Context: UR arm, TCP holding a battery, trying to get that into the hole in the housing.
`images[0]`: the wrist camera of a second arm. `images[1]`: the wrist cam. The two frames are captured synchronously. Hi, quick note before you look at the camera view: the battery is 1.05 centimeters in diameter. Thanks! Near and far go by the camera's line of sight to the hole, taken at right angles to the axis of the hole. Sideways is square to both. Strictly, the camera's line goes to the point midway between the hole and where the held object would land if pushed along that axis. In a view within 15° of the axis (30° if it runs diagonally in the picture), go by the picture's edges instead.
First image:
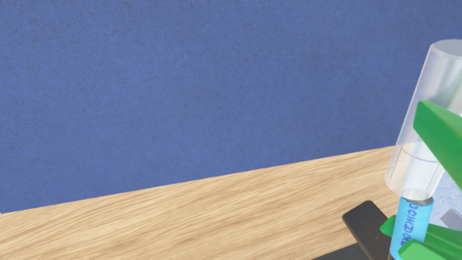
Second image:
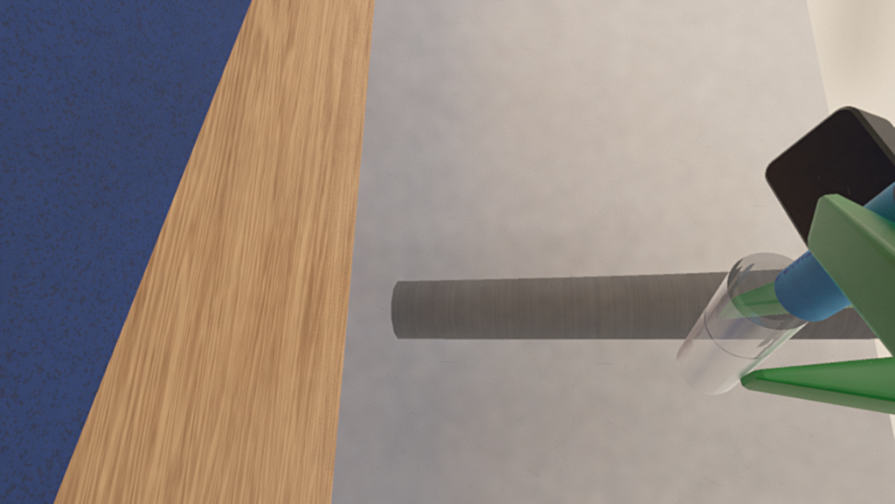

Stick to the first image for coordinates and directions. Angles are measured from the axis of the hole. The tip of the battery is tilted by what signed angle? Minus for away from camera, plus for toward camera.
-6°
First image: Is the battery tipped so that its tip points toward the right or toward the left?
Its tip points toward the left.
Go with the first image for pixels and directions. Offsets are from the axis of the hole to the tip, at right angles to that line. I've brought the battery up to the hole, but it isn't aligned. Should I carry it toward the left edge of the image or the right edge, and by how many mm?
The left edge, 4.2 mm
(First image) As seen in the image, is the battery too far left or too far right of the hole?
Too far right
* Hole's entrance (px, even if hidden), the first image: (408, 183)
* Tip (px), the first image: (417, 196)
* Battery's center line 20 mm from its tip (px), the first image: (408, 236)
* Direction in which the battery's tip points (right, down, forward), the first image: [-0.10, -0.90, -0.43]
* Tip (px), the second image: (803, 294)
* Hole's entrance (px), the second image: (772, 289)
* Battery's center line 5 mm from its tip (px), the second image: (820, 282)
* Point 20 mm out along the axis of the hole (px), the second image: (816, 239)
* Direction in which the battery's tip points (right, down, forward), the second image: [0.00, 0.46, 0.89]
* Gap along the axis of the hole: 4.3 mm
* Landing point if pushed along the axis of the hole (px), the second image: (794, 303)
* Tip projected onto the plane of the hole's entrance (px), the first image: (421, 188)
